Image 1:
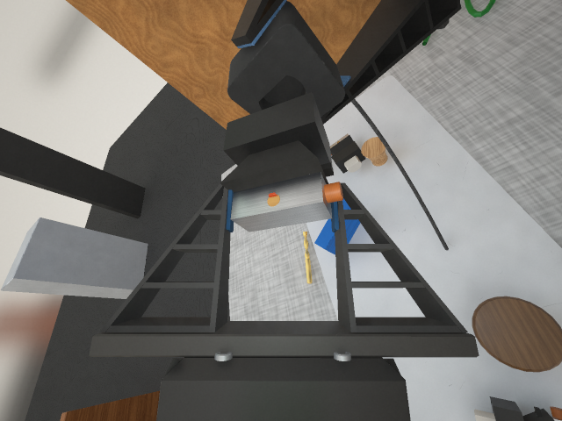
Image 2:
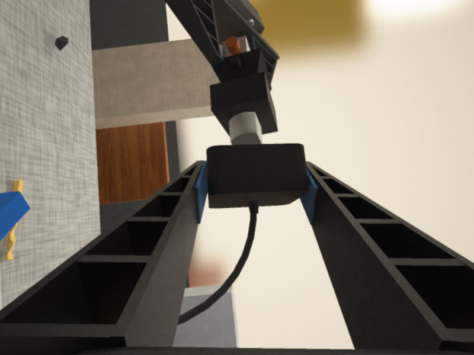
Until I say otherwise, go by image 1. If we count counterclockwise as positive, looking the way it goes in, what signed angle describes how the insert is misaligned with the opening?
-20°

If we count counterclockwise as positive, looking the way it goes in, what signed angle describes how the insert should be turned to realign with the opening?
20°

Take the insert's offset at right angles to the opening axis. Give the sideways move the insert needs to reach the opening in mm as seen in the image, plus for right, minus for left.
+1.2 mm

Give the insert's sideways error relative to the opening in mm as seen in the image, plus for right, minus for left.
-1.2 mm

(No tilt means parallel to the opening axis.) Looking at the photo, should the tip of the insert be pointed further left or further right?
It should be pointed further left.

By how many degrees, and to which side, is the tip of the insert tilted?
3° to the right

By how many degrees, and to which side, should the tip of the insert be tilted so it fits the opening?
3° to the left

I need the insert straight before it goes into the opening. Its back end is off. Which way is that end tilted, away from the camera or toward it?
Away from the camera.

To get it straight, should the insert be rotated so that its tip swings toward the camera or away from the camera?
Away from the camera
